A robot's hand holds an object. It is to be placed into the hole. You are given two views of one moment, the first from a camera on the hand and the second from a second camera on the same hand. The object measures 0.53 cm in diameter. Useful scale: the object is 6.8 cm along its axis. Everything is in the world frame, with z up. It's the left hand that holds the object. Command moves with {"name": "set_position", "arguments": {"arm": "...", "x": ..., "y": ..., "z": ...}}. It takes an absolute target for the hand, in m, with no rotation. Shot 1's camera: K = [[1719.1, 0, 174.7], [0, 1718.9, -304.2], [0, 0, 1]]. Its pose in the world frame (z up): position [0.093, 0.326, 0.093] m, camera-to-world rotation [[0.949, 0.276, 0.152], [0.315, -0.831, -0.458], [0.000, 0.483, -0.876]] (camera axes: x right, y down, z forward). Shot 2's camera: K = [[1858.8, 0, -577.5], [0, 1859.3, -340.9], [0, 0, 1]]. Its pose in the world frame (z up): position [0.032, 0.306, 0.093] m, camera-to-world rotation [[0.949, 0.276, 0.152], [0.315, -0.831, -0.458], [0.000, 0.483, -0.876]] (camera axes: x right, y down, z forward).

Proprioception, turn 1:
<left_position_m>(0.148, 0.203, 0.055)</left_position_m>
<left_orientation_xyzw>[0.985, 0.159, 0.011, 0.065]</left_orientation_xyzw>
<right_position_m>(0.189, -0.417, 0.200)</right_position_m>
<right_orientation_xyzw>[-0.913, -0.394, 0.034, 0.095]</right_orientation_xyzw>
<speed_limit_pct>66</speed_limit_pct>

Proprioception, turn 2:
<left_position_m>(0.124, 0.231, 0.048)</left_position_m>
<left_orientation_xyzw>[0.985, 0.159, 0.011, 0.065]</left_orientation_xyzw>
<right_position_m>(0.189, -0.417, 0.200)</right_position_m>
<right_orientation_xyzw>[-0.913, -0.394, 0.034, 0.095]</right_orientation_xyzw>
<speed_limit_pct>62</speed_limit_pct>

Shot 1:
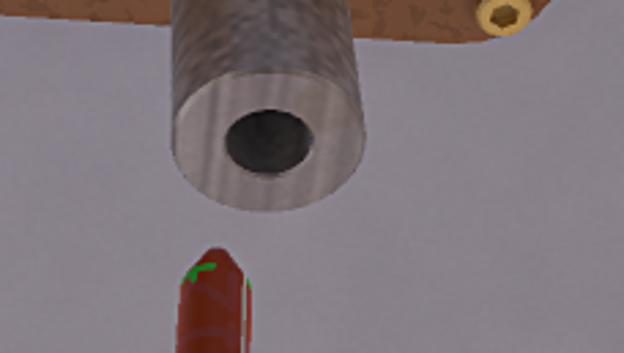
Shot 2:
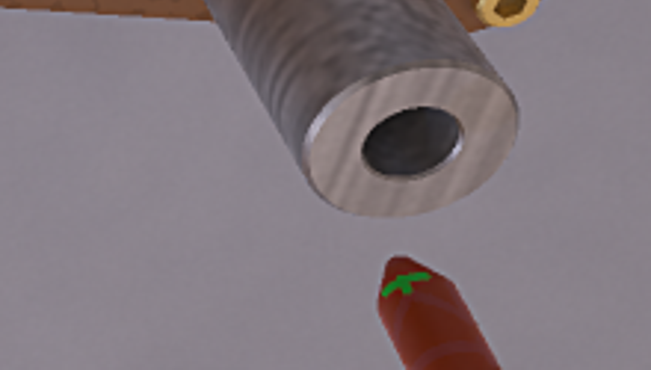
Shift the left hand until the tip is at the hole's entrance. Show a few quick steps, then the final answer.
Now at (0.124, 0.231, 0.048)
Move by (0.003, 0.004, -0.009)
x: 0.124 + 0.003 = 0.127
y: 0.231 + 0.004 = 0.235
z: 0.048 - 0.009 = 0.039
Final answer: {"name": "set_position", "arguments": {"arm": "left", "x": 0.127, "y": 0.235, "z": 0.039}}
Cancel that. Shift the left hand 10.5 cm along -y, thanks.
{"name": "set_position", "arguments": {"arm": "left", "x": 0.124, "y": 0.126, "z": 0.048}}
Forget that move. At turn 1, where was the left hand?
(0.148, 0.203, 0.055)
